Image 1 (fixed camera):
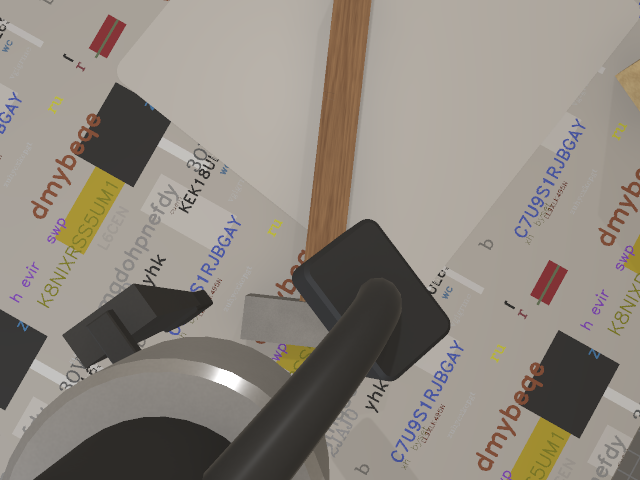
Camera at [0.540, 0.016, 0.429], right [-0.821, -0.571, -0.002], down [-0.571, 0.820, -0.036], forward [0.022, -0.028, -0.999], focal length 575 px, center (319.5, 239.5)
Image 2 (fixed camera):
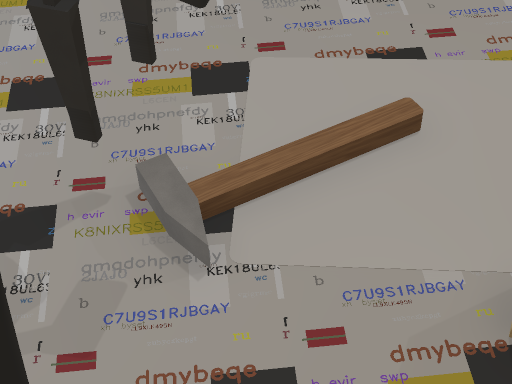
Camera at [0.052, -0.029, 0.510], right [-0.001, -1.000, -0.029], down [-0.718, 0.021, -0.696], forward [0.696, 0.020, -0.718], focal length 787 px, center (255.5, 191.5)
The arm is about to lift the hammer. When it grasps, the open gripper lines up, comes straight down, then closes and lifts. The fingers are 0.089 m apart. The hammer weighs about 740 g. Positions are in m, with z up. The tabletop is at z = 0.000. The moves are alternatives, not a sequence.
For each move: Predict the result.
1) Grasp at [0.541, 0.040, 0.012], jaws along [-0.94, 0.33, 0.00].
A finger hits the hammer on the way in.
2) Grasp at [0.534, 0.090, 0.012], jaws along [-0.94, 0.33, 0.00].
It slips out as the fingers close.
